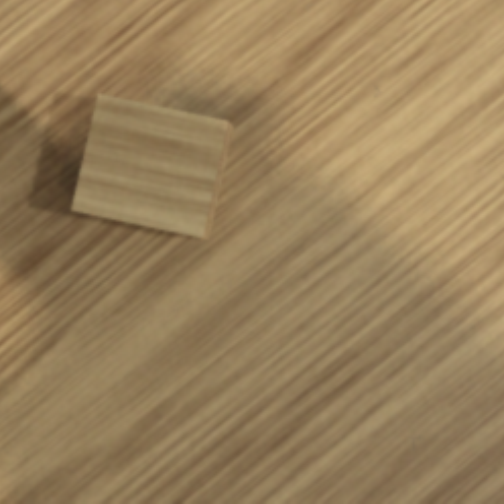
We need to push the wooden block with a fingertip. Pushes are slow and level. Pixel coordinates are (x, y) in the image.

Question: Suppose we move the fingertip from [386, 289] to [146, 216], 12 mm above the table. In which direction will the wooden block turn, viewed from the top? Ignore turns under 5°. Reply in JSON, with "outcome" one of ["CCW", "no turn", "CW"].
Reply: {"outcome": "CW"}
